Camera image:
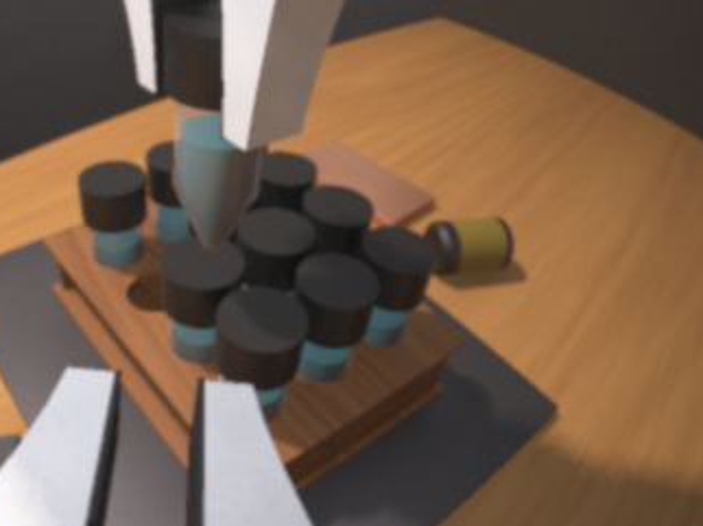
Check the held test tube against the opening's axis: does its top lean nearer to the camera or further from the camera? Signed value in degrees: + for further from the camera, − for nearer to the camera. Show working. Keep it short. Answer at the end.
Tip at [213, 243]
50 mm back along its center line: [223, 38]
If it were straight, that would be at [218, 36]
The difference has a component of 1.7 px nearer to the camera
At about 1.67 px/mm, that's 1.7 / 1.67 = 1.0 mm
Its top leans asin(1.0 / 50) = 1° that way, so its tip points further from the camera
=> -1

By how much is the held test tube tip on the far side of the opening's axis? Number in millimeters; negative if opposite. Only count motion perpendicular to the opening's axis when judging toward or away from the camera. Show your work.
Tip at [213, 243], opening at [155, 292]
Gap along the axis ≈ 43.8 mm
Pushed straight in, it lands at [207, 367]
Its miss has a component of 75.1 px nearer to the camera
Scale that way ≈ 2.38 px/mm
Offset = 75.1 / 2.38 = 31.6 mm
=> -31.6

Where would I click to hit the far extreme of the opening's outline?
[156, 272]
